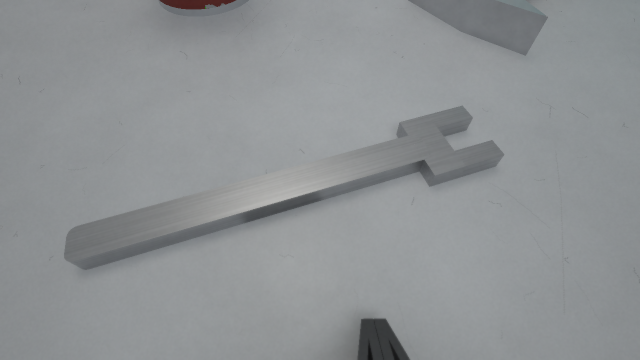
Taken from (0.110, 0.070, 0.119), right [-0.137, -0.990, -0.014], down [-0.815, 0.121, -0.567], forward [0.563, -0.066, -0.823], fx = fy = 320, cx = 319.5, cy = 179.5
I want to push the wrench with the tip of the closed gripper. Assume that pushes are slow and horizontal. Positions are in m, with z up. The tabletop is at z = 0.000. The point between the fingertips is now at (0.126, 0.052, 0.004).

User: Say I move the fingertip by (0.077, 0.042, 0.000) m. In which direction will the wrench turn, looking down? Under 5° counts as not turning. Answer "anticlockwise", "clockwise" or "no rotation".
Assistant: clockwise

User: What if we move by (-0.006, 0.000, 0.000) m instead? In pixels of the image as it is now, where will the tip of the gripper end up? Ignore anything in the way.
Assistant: (377, 352)

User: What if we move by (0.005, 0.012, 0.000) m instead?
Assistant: (334, 320)

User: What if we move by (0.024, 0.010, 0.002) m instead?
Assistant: (332, 261)

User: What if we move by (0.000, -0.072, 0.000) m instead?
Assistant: (577, 299)
